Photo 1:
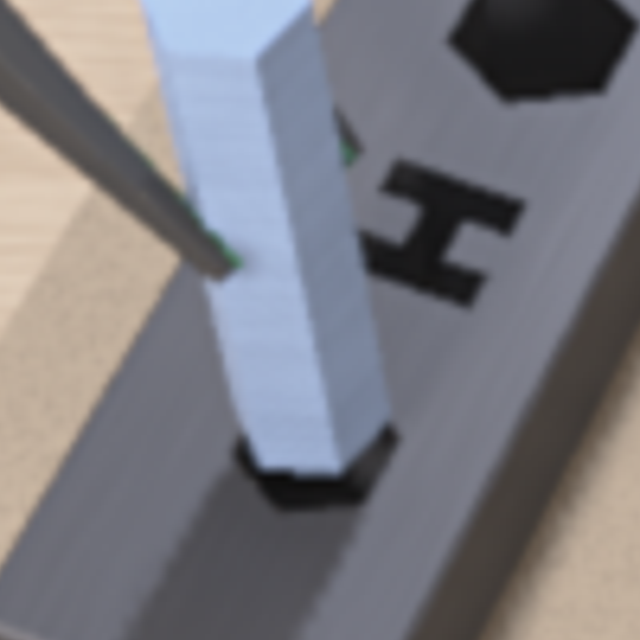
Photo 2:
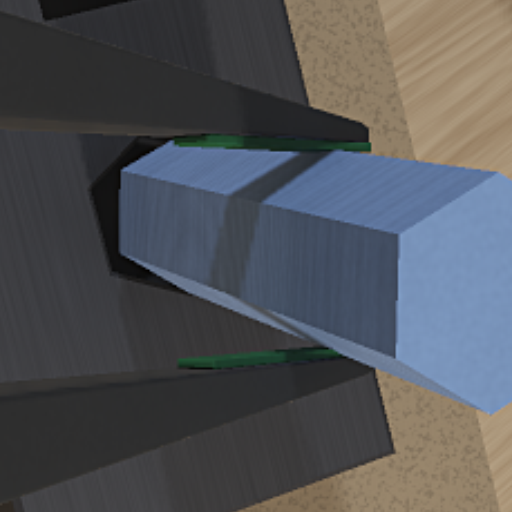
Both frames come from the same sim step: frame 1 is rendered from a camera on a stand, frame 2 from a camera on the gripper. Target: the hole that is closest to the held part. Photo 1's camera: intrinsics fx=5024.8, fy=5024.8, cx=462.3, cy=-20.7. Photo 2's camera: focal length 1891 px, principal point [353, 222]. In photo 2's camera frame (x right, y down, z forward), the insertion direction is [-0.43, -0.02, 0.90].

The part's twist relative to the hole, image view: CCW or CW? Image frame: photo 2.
CW
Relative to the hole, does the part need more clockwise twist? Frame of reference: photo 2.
No.
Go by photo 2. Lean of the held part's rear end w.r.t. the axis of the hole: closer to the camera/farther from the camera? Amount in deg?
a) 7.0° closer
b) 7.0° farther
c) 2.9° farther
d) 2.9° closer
d
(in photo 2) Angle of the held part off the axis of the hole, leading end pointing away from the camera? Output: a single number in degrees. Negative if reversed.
2.9
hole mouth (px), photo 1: [315, 446]
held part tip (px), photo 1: [312, 411]
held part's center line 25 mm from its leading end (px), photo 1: [288, 296]
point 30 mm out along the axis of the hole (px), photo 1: [306, 307]
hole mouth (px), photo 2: [170, 211]
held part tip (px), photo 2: [188, 211]
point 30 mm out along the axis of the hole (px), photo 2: [261, 216]
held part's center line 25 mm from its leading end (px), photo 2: [255, 229]
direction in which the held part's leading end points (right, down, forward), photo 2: [-0.38, -0.09, 0.92]
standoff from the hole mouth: 7.4 mm
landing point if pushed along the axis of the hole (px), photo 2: [168, 210]
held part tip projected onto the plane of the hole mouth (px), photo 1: [314, 444]
